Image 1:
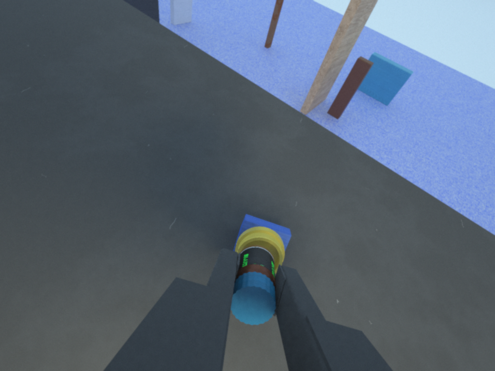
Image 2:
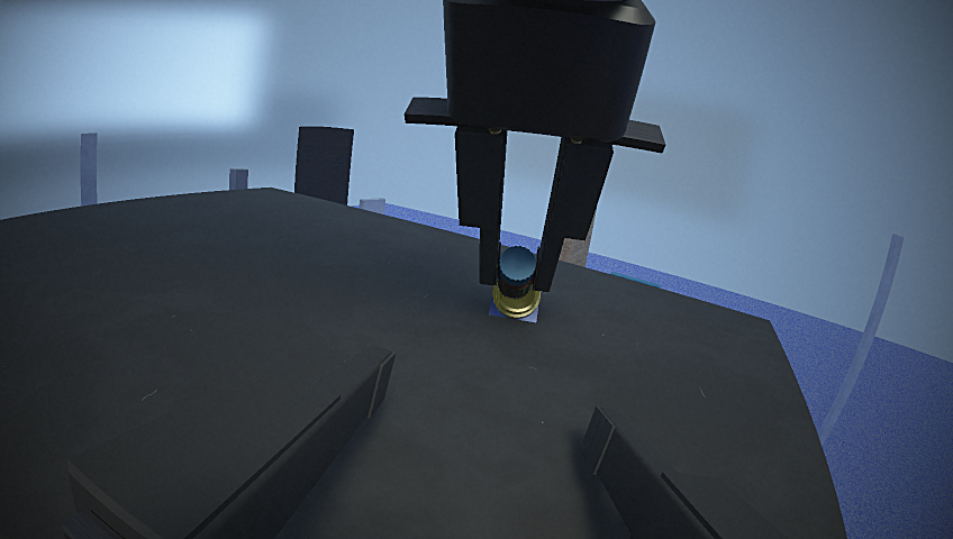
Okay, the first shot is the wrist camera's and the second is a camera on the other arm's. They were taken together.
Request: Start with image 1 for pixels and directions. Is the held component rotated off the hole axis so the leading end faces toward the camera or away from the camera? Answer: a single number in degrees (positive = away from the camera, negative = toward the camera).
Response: 0.0
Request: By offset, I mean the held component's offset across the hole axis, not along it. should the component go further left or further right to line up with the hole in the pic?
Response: further right
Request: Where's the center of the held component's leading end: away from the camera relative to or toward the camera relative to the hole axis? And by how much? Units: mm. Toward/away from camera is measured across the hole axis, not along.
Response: Toward, 3 mm
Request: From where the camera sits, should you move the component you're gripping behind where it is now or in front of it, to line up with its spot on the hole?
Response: Behind
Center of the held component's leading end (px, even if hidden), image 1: (255, 259)
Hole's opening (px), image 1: (259, 258)
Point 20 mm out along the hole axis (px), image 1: (258, 275)
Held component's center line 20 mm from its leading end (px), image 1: (254, 277)
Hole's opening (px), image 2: (517, 290)
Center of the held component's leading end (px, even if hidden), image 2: (514, 284)
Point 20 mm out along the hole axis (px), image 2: (519, 282)
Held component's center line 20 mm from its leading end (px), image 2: (515, 275)
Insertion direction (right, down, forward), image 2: [0.03, 0.35, 0.94]
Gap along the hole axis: 7 mm
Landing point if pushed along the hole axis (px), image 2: (513, 287)
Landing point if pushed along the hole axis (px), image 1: (256, 254)
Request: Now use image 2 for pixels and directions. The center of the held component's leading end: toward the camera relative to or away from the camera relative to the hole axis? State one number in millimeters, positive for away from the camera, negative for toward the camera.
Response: 2
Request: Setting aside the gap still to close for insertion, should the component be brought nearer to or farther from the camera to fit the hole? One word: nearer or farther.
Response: nearer
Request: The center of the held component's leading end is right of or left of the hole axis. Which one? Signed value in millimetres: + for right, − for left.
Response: -3
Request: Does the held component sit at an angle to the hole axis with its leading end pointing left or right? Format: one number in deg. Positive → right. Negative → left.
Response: 0.0
